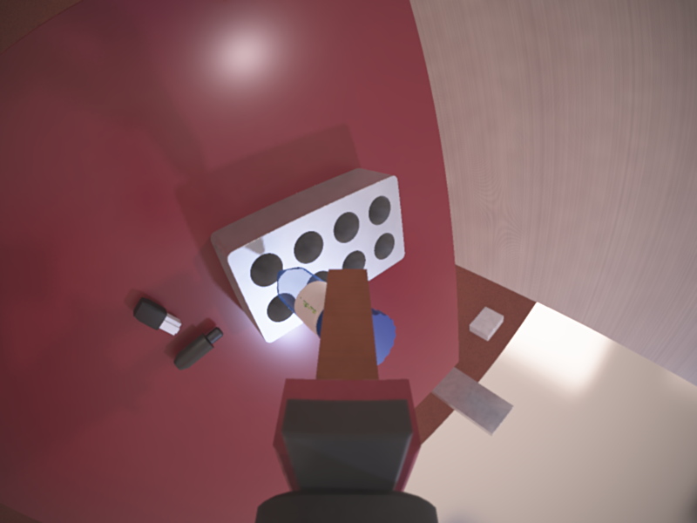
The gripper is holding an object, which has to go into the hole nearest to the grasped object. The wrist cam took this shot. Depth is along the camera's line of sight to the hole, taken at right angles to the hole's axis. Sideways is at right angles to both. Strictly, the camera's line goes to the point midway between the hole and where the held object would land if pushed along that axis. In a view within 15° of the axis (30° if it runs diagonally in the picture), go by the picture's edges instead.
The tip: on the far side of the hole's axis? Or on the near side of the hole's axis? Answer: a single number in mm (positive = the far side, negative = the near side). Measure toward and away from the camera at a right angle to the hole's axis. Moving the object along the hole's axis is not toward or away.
1
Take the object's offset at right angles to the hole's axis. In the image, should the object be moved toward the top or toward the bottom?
Bottom
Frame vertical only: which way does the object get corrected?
Toward the bottom
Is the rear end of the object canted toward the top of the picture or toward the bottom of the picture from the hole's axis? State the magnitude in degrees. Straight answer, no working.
0 deg
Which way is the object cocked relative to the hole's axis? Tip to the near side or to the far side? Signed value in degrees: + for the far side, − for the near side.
6
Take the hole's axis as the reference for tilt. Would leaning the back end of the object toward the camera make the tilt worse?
Yes
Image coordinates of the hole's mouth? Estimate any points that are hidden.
(266, 270)
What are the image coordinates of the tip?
(281, 274)
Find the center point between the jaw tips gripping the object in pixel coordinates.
(347, 322)
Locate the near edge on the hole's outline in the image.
(255, 259)
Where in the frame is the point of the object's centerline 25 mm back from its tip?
(298, 288)
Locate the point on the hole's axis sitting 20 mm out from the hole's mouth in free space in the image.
(279, 282)
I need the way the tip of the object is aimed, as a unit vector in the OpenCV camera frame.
[-0.56, -0.29, 0.77]
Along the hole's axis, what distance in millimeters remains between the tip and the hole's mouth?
15 mm
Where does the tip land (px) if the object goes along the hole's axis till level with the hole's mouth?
(272, 265)
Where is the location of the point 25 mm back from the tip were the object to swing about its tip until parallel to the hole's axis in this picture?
(300, 291)
